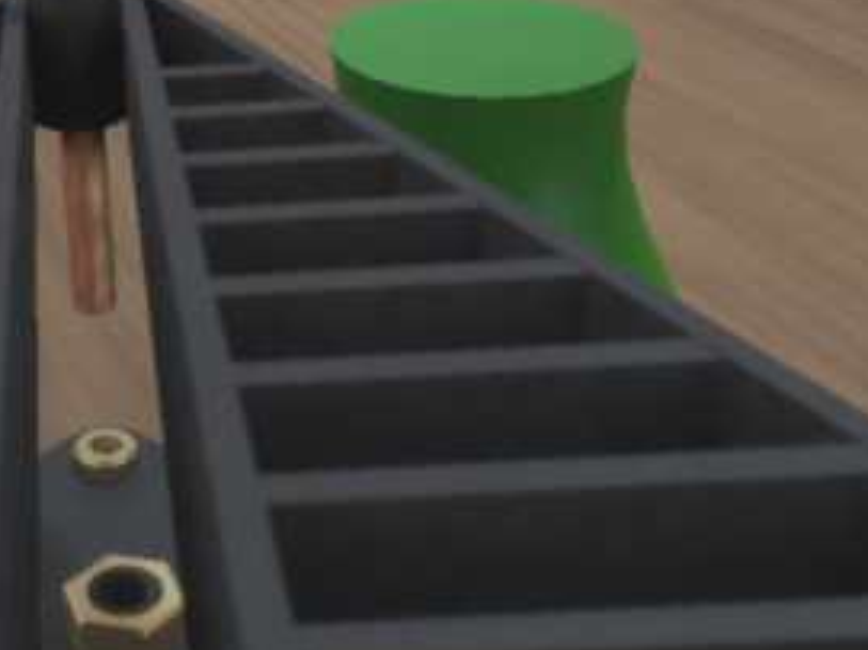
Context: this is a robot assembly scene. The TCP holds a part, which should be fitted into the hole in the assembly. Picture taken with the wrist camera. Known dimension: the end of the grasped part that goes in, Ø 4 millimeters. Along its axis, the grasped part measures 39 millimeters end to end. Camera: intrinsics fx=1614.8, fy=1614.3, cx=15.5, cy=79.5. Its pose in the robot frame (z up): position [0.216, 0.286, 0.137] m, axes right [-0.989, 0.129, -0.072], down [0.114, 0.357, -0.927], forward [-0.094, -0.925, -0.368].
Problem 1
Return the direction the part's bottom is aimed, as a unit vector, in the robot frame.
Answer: [0.00, 0.09, -1.00]

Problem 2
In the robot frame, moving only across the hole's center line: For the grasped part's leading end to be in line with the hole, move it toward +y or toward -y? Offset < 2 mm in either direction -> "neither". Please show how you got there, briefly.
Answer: Move to the right ≈ 1.1 mm, along [-0.99, 0.15, 0.00]
Move away from the viewer ≈ -20.6 mm, along [-0.15, -0.99, 0.00]
y: 1.1 × 0.15 + -20.6 × -0.99 = 20.6 mm
=> +y

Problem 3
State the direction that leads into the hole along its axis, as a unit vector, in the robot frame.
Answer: [0.00, 0.00, -1.00]

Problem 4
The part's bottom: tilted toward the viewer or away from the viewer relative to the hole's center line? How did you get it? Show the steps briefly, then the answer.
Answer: If it were straight, the part would be seen about 60° from end-on
It's seen about 66° from end-on
Its back end leans 66 - 60 = 6° away from the viewer, so its bottom points toward the viewer
=> toward

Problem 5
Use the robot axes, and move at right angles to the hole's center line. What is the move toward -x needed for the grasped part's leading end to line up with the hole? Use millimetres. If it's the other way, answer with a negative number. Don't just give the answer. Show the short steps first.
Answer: Move to the right ≈ 1.1 mm, along [-0.99, 0.15, 0.00]
Move away from the viewer ≈ -20.6 mm, along [-0.15, -0.99, 0.00]
x: 1.1 × -0.99 + -20.6 × -0.15 = 2.0 mm
=> -2.0

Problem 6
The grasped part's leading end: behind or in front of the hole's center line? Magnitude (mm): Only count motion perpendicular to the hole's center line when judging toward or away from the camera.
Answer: 20.6 mm behind

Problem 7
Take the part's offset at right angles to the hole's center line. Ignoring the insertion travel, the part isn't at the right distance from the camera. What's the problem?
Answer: It's too far from the camera.

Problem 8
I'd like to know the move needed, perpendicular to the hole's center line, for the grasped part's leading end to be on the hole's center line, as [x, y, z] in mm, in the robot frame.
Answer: [2.0, 20.5, 0.0]
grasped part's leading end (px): (95, 308)
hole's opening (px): (124, 590)
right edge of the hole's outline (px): (151, 589)
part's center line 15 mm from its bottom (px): (83, 150)
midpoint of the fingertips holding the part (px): (76, 55)
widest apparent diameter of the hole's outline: 52 px
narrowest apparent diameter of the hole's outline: 35 px
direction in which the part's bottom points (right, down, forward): [0.08, 0.96, 0.28]
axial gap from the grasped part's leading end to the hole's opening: 14.3 mm
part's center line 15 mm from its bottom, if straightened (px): (85, 155)
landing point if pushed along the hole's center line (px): (103, 443)
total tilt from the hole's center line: 5°
